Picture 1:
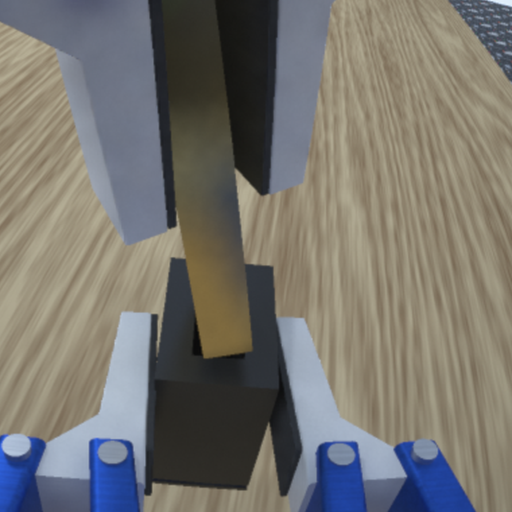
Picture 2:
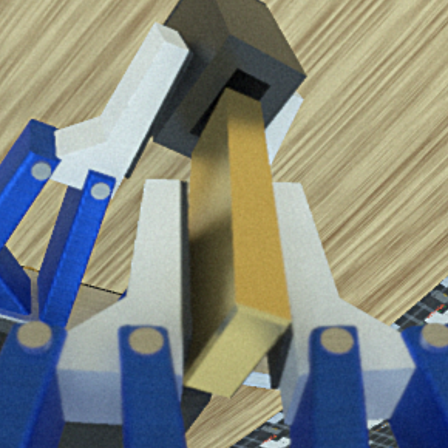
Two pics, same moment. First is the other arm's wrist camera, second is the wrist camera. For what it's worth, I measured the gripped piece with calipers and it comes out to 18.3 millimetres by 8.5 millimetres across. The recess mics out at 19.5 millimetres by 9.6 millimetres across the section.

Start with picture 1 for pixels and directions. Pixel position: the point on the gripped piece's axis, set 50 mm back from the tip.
(184, 61)
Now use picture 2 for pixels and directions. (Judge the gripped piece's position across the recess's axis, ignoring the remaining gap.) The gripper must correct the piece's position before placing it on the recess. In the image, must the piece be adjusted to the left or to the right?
To the right
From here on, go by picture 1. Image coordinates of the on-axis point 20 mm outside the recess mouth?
(231, 237)
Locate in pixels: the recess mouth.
(220, 317)
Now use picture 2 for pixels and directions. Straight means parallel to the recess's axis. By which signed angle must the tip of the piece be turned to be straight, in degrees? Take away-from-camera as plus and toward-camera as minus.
-8°
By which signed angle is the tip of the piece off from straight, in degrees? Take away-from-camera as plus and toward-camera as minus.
+8°
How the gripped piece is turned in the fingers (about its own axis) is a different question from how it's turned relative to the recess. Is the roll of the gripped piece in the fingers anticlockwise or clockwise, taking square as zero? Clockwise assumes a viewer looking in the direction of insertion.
clockwise
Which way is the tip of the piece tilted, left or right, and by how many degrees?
Right, 7 degrees
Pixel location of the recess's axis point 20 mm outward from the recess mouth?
(247, 162)
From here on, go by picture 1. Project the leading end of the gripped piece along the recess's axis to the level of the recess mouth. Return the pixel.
(220, 329)
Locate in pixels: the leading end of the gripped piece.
(222, 319)
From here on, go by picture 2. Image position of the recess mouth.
(229, 109)
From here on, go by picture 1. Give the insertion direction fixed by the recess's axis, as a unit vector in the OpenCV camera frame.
[-0.04, 0.77, 0.64]
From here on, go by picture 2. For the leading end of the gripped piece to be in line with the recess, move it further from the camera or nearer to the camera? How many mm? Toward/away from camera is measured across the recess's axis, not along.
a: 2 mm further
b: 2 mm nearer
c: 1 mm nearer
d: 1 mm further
b
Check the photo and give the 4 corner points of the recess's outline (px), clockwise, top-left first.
(237, 67), (271, 85), (222, 148), (189, 132)
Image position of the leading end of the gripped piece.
(225, 127)
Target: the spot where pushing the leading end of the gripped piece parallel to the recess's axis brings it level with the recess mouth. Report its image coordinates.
(223, 119)
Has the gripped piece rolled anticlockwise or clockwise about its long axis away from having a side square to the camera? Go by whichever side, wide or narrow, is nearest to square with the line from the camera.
clockwise
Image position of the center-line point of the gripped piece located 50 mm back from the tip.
(230, 271)
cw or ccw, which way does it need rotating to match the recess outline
cw
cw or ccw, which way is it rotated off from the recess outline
ccw
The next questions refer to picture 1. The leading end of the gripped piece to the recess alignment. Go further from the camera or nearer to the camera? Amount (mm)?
further, 3 mm
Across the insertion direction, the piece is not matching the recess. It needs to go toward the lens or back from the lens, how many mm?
Back from the lens, 3 mm.
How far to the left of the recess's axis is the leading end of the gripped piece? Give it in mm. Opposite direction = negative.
0
